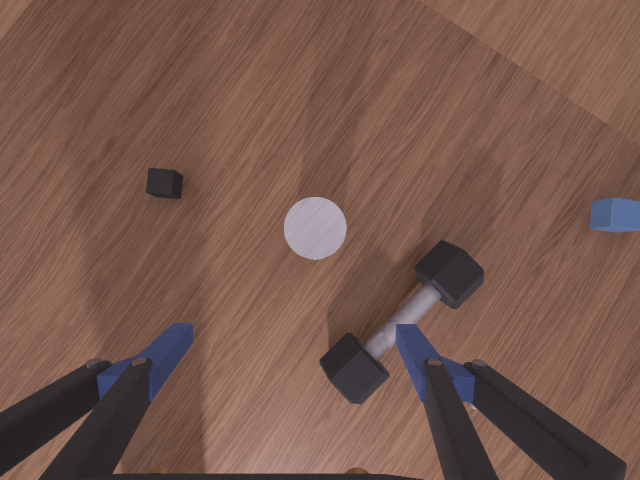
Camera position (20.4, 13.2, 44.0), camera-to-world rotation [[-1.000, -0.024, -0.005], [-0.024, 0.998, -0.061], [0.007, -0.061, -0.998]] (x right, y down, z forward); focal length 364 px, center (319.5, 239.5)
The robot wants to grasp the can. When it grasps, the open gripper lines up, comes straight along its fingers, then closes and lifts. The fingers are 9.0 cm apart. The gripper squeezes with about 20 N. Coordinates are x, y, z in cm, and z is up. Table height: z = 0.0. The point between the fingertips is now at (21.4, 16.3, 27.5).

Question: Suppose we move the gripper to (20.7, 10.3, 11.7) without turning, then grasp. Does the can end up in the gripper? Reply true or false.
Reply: true

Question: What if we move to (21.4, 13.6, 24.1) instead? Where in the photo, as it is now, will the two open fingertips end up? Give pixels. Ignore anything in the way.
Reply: (216, 269) and (382, 270)

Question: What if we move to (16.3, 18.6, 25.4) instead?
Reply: (306, 371) and (485, 372)

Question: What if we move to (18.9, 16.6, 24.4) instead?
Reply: (258, 327) and (428, 328)

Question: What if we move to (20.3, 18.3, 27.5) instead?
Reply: (215, 378) and (418, 379)

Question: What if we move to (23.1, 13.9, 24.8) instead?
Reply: (179, 274) and (351, 275)

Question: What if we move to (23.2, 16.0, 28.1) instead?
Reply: (145, 325) and (354, 326)

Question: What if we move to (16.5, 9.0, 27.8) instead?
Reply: (306, 172) and (505, 173)
